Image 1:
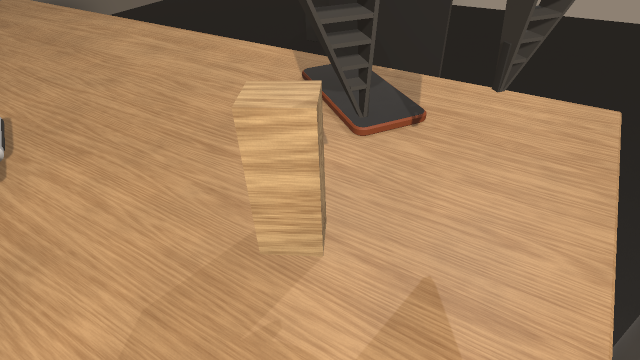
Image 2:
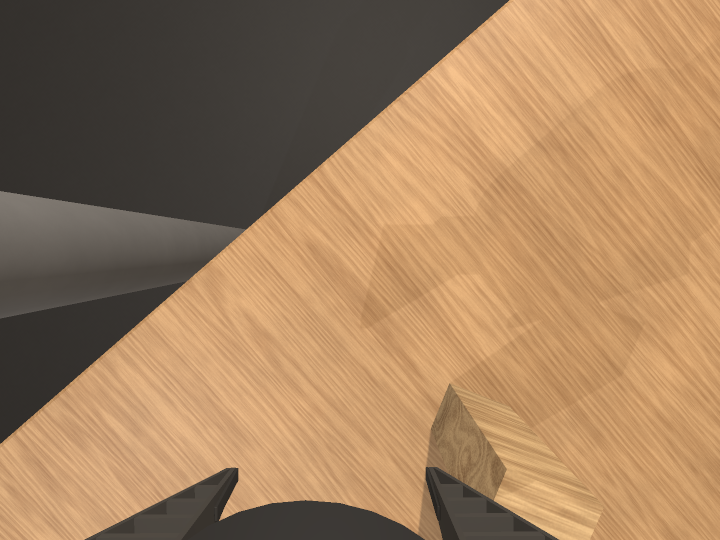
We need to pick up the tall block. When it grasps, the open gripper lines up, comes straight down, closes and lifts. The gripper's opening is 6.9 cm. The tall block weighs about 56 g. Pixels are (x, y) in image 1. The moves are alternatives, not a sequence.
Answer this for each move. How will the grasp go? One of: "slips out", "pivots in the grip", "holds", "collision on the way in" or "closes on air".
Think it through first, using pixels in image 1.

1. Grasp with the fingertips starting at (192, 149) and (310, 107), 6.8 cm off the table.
Way in: clear.
The fingers overlap it by 2.5 cm from their tips.
They meet a corner or a slope.
That's too steep for friction to hold.
Answer: slips out

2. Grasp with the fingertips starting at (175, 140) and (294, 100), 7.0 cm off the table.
Way in: clear.
Between the pads: nothing. They close 0.6 cm to the side of it.
Answer: closes on air

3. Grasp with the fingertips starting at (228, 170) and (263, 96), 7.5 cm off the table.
Way in: clear.
The fingers overlap it by 1.8 cm from their tips.
Width at the pads: 2.7 cm
Once gripped, the pads press on it head-on.
Weight: about 56 g
Center of mass: (287, 175), 1.7 cm horizontally from the middle of where it's gripped
The pads can hold that.
Answer: holds
